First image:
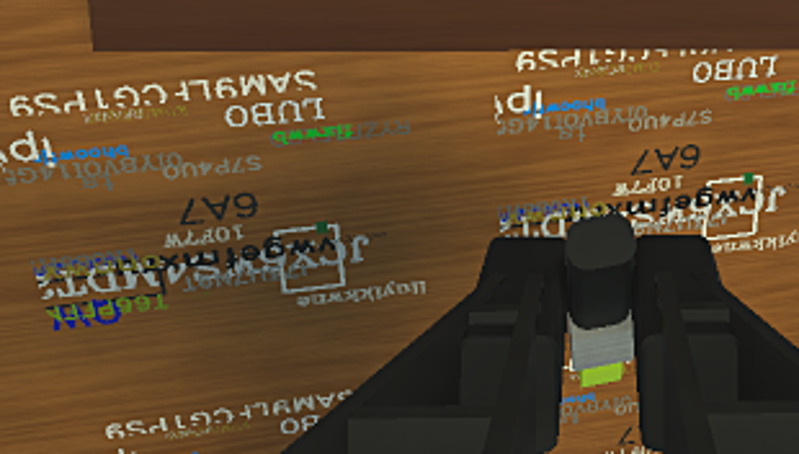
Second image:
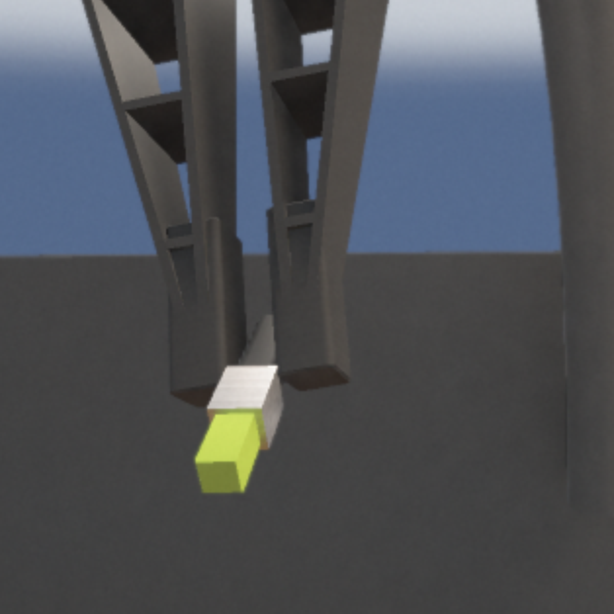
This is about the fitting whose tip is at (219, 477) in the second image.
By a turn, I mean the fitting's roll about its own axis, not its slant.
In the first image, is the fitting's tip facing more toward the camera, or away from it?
Away

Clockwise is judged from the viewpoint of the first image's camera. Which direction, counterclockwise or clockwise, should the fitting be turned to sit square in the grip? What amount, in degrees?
10° clockwise

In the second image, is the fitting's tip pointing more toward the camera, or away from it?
Toward

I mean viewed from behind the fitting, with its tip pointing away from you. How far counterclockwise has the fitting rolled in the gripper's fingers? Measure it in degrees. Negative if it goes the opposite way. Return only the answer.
10

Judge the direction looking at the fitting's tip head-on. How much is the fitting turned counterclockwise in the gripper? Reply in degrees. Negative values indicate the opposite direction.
-10
